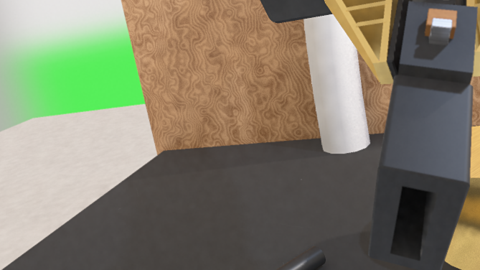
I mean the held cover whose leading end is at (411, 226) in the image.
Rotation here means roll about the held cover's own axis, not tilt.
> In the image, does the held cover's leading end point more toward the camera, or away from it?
toward
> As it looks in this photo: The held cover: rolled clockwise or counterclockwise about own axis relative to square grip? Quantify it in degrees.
19° clockwise
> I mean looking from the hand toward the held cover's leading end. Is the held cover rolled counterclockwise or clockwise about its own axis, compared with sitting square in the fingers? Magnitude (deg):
19° counterclockwise
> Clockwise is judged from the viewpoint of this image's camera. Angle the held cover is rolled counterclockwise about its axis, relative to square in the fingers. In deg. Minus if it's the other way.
-19
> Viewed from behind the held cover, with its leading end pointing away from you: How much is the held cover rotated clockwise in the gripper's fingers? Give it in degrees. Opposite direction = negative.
-19
